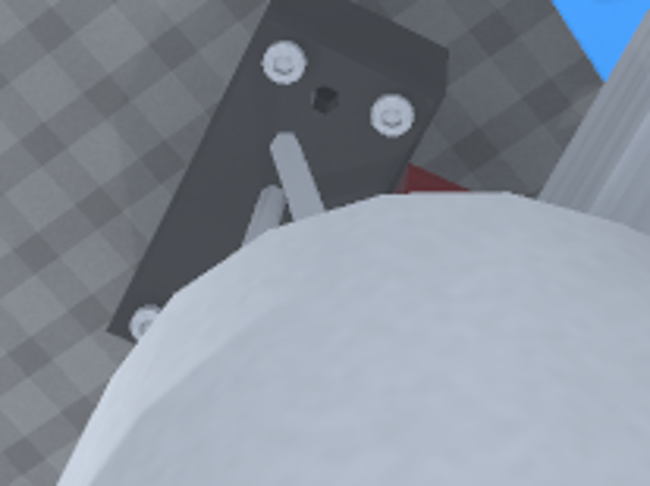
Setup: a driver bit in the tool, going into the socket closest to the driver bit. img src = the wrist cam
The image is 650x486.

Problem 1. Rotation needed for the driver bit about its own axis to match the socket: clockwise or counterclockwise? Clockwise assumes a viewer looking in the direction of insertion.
Clockwise
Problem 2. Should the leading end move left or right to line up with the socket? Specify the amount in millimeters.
3 mm right
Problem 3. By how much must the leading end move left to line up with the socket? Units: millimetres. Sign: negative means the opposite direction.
-3
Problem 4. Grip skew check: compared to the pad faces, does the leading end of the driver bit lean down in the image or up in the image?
Down
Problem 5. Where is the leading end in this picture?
(284, 145)
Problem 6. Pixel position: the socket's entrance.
(324, 99)
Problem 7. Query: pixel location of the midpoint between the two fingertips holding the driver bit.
(344, 354)
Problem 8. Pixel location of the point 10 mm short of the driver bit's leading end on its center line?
(296, 179)
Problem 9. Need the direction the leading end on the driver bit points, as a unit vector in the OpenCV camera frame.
[-0.23, -0.25, 0.94]
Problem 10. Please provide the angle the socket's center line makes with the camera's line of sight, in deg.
23
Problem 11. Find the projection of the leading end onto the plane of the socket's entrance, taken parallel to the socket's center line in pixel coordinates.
(304, 89)
